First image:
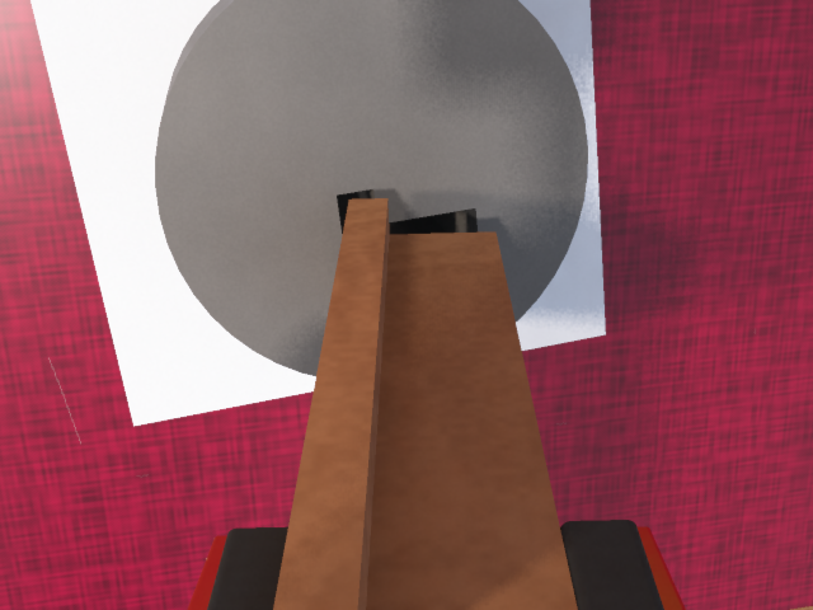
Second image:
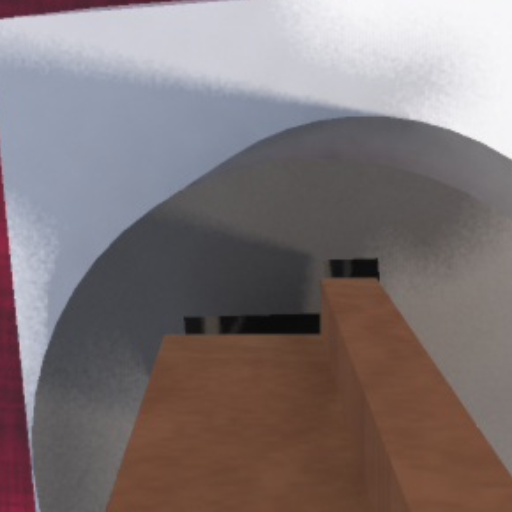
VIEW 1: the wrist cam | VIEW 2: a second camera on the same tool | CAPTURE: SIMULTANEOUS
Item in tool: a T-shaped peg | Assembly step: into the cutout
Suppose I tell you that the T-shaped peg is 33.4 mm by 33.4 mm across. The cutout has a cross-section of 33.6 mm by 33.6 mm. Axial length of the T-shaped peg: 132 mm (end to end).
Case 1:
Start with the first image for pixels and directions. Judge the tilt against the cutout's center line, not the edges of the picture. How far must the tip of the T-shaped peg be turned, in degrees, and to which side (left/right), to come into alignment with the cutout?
12 degrees, left

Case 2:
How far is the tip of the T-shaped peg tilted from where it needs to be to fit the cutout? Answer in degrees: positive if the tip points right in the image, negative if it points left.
+12°

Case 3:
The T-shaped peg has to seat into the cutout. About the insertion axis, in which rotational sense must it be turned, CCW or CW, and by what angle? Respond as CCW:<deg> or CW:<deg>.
CCW:4

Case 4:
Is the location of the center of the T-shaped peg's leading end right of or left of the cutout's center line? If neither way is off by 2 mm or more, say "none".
none

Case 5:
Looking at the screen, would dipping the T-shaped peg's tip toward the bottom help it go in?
Yes

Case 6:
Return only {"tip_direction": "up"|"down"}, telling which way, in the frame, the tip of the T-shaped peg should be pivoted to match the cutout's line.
{"tip_direction": "down"}
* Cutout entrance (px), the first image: (413, 250)
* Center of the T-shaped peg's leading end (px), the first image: (424, 265)
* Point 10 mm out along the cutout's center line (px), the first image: (421, 261)
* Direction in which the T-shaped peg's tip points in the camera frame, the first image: [0.01, -0.43, 0.90]
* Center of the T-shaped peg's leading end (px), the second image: (270, 384)
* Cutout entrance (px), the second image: (285, 361)
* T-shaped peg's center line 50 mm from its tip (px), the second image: (277, 477)
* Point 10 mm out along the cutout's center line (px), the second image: (273, 379)
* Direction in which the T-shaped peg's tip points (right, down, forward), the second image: [0.00, 0.00, 1.00]
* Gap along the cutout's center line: 12.6 mm
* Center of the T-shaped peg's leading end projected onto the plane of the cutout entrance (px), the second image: (285, 360)
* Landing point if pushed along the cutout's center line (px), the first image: (413, 250)
